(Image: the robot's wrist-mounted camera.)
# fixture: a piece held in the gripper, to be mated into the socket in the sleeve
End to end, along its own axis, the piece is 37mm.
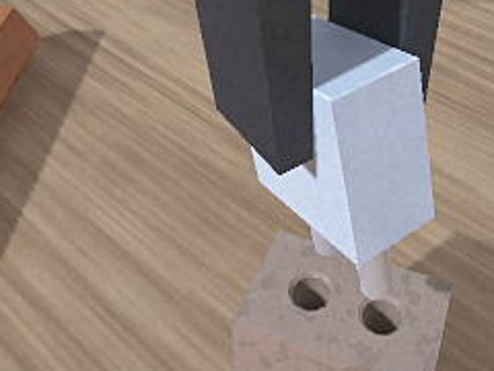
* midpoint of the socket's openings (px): (346, 302)
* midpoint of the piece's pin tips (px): (352, 265)
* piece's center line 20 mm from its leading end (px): (333, 157)
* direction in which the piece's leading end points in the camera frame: [0.15, 0.89, 0.43]
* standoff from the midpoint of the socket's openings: 10.1 mm
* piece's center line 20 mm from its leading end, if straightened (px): (362, 170)
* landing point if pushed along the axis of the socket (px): (347, 305)
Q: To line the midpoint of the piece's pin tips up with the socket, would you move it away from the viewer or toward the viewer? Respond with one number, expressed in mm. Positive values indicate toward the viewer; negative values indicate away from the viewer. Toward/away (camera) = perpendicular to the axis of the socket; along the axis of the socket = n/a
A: -0.6
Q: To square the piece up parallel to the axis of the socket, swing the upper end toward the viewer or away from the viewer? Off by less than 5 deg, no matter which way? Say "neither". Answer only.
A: toward
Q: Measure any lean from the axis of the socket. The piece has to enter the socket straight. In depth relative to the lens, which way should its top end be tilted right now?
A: Toward the lens
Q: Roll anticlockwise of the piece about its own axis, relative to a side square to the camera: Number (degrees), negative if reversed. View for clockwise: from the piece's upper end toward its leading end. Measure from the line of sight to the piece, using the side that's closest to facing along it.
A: 30.4
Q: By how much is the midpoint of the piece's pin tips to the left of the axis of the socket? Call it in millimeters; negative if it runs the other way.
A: -0.3
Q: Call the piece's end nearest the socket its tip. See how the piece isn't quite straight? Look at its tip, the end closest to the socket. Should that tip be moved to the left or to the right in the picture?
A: Left
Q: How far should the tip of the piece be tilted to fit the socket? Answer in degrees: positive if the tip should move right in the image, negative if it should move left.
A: -12.3°
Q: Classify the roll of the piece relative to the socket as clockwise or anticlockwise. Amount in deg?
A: 35.3 deg clockwise
